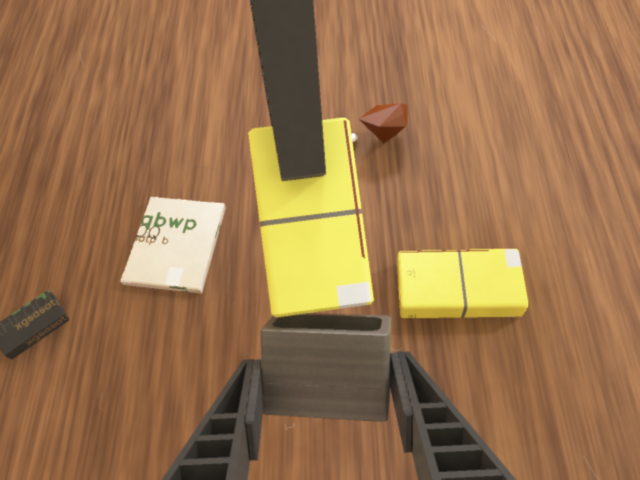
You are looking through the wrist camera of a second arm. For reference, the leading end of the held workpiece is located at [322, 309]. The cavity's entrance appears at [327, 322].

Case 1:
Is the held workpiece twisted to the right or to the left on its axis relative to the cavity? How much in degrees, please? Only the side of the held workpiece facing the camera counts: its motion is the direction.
right, 13 deg

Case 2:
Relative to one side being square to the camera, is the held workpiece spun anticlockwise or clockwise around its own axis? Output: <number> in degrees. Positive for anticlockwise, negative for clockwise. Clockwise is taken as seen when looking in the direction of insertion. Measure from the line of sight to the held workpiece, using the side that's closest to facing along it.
+3

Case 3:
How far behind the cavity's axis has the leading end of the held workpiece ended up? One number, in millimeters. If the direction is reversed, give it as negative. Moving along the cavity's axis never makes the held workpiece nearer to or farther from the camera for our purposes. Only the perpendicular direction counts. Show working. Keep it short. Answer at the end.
Tip at [322, 309], cavity at [327, 322]
Gap along the axis ≈ 4.2 mm
Pushed straight in, it lands at [322, 323]
Its miss has a component of 1.1 px toward the viewer
Scale that way ≈ 0.93 px/mm
Offset = 1.1 / 0.93 = 1.2 mm
Final answer: -1.2

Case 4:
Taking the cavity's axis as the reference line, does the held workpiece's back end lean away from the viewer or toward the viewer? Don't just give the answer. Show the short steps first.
If it were straight, the held workpiece would be seen about 75° from end-on
It's seen about 86° from end-on
Its back end leans 86 - 75 = 11° away from the viewer, so its tip points toward the viewer
Final answer: away

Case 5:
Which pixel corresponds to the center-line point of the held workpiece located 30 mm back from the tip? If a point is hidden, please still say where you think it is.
[309, 209]

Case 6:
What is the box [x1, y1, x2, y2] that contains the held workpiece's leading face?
[274, 302, 371, 317]

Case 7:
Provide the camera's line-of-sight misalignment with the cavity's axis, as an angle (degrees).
74 deg

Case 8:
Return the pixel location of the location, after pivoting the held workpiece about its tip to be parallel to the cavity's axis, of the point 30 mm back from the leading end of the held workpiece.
[321, 208]
